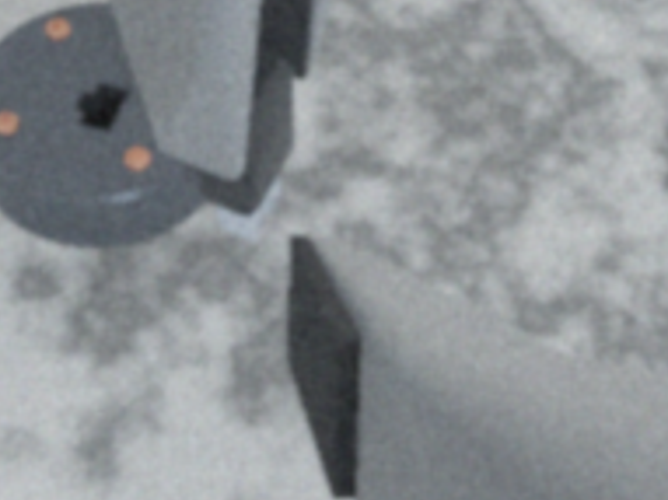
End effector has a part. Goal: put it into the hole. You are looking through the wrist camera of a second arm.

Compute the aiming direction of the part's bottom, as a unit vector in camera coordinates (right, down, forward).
[0.10, 0.48, 0.87]

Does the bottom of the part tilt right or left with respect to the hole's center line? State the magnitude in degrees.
right, 3.3 deg

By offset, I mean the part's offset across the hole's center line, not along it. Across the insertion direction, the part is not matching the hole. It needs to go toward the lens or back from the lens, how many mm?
Back from the lens, 34.8 mm.

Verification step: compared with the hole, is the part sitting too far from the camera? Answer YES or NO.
NO

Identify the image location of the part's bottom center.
(250, 210)

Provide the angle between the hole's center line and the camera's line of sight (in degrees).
40.5 deg

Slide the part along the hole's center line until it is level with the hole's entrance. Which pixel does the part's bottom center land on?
(250, 237)

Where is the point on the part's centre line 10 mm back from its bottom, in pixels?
(248, 183)

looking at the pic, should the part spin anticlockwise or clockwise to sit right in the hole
anticlockwise

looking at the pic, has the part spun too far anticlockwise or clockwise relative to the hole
clockwise

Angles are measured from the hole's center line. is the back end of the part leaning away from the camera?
no

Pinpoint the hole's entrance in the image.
(104, 107)
